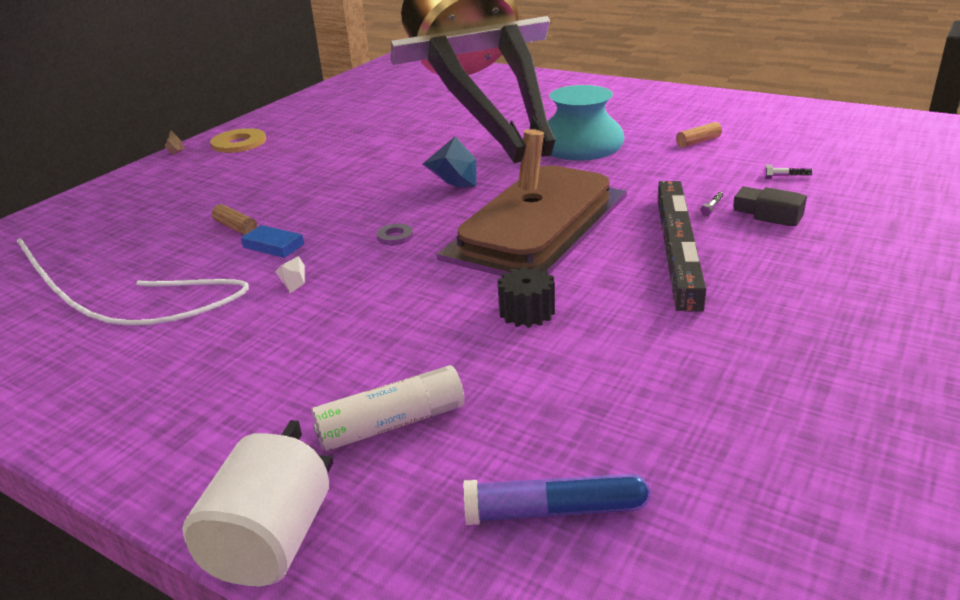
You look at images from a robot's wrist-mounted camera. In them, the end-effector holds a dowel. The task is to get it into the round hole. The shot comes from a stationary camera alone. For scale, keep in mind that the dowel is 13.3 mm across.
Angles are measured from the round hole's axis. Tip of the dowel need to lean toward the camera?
No
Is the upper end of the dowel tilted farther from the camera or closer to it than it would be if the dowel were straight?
farther
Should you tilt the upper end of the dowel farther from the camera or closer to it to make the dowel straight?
closer
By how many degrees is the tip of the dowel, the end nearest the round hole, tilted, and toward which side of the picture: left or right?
8° to the left
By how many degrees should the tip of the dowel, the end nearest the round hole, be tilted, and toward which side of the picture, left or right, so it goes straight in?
8° to the right
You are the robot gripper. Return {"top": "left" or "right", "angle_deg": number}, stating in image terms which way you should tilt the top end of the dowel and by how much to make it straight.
{"top": "left", "angle_deg": 8}
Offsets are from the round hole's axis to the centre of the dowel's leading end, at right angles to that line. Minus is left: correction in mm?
3 mm
